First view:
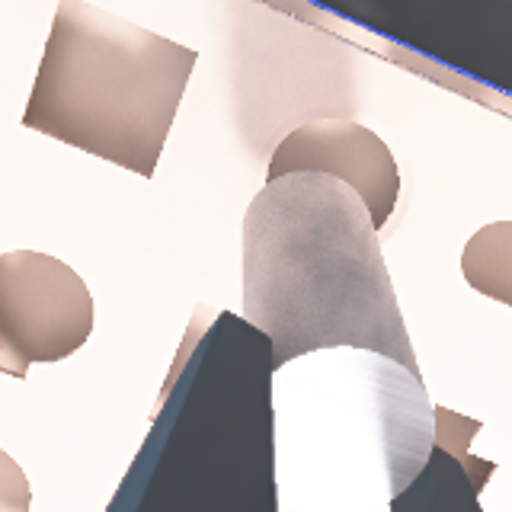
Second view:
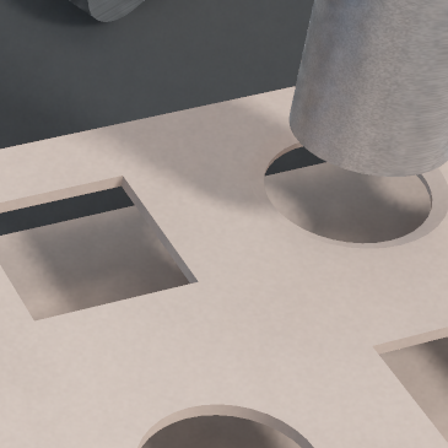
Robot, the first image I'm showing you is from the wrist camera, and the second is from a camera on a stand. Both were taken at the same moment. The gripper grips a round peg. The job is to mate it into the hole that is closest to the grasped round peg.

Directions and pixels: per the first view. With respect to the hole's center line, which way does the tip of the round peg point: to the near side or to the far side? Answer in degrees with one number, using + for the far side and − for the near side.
2
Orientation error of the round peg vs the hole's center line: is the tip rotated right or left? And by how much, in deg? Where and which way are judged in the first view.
Left, 4°
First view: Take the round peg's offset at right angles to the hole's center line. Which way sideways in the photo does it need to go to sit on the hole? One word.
right
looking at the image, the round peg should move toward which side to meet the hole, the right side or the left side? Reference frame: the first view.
the right side
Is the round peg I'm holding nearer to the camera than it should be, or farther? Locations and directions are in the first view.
It's farther than it should be.
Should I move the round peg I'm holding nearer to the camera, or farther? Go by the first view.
I should move it nearer.
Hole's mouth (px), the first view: [332, 186]
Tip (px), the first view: [307, 235]
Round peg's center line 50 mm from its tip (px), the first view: [331, 380]
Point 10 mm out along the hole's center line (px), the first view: [332, 208]
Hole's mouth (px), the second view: [348, 183]
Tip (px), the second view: [371, 130]
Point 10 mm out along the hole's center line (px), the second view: [363, 120]
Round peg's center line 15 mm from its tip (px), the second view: [398, 21]
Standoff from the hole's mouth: 12.5 mm
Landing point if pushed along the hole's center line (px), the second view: [352, 209]
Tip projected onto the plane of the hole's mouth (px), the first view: [308, 206]
